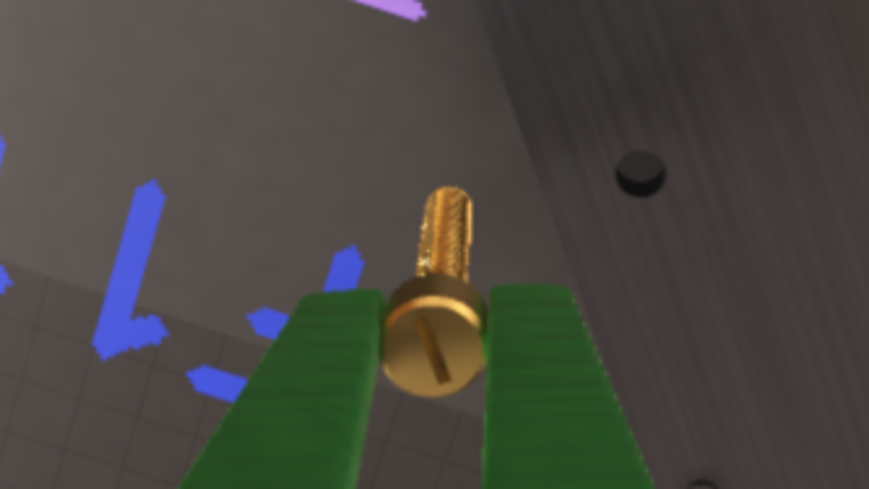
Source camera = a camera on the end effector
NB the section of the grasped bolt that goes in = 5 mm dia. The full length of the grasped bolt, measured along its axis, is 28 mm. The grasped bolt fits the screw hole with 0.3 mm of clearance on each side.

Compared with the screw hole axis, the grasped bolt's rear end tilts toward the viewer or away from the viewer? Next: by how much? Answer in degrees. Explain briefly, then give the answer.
If it were straight, the grasped bolt would be seen about 26° from end-on
It's seen about 25° from end-on
Its rear end leans 26 - 25 = 1° toward the viewer, so its tip points away from the viewer
Final answer: 1 degree toward
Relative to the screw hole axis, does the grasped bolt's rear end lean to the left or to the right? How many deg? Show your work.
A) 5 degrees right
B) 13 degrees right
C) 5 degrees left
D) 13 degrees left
Tip at [448, 207]
20 mm back along its center line: [438, 301]
If it were straight, that would be at [421, 301]
The difference has a component of 17.0 px to the right
At about 10.87 px/mm, that's 17.0 / 10.87 = 1.6 mm
Its rear end leans asin(1.6 / 20) = 5° that way, so its tip points to the left
Final answer: A
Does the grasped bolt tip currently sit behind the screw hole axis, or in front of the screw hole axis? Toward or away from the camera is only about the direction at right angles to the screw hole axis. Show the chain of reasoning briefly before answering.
Tip at [448, 207], screw hole at [640, 174]
Gap along the axis ≈ 7.4 mm
Pushed straight in, it lands at [457, 178]
Its miss has a component of 28.7 px away from the viewer
Scale that way ≈ 8.37 px/mm
Offset = 28.7 / 8.37 = 3.4 mm
Final answer: behind
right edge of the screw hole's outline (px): [665, 177]
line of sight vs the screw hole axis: 24 degrees
